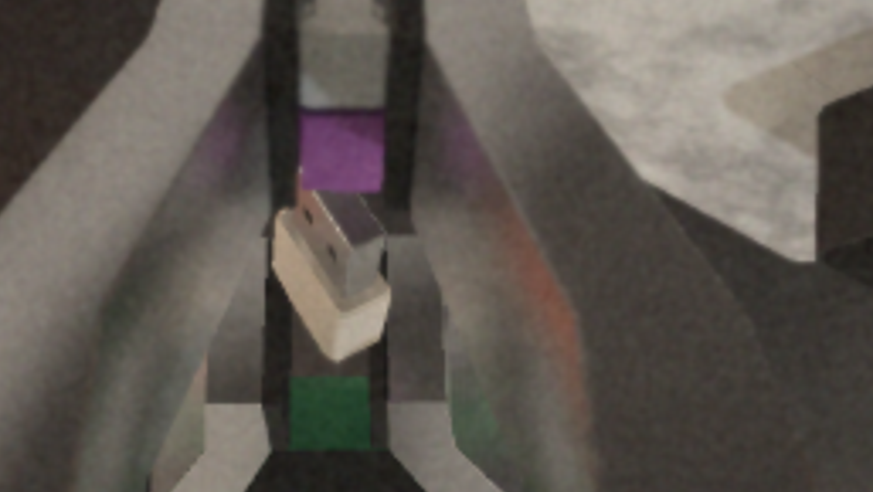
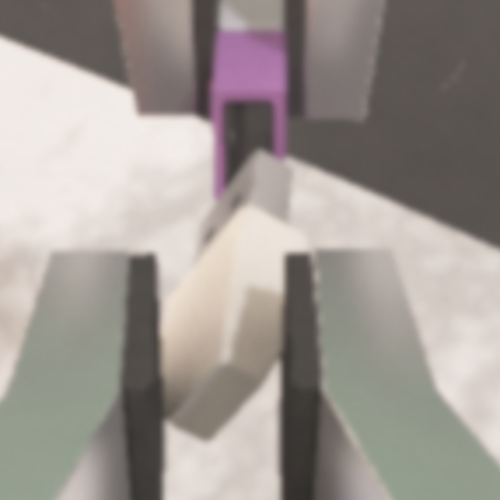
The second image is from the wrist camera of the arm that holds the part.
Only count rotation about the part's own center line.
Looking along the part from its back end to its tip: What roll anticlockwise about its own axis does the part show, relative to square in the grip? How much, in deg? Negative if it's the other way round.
-30.7
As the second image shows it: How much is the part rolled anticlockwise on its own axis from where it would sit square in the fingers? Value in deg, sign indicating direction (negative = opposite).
-30.7
